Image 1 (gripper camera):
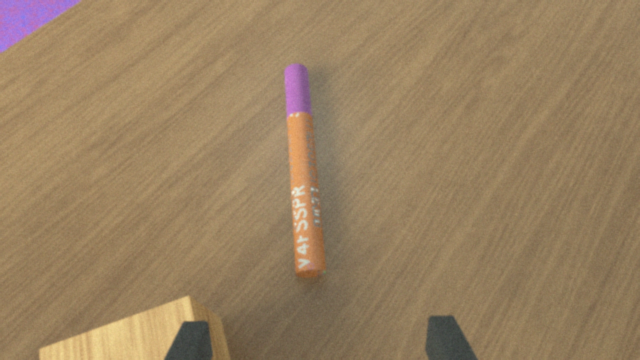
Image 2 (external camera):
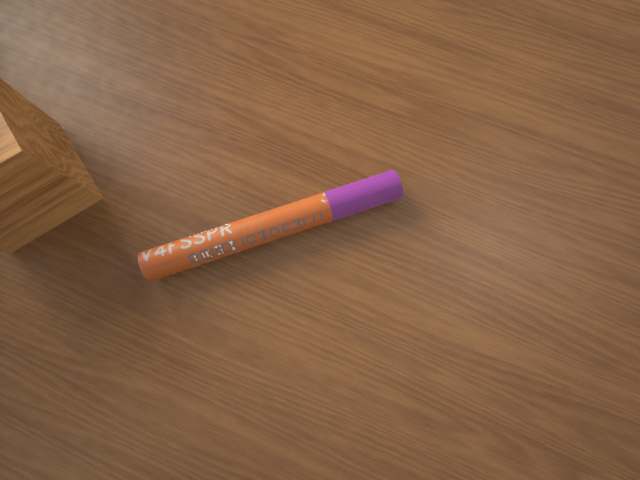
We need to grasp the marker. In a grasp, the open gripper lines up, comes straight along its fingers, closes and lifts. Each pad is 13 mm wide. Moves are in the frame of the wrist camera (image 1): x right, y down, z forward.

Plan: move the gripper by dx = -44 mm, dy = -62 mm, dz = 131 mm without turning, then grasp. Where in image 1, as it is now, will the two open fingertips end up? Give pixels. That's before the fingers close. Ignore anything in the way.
[197, 151] and [296, 149]

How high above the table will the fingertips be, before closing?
12 mm

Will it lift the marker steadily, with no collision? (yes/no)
no
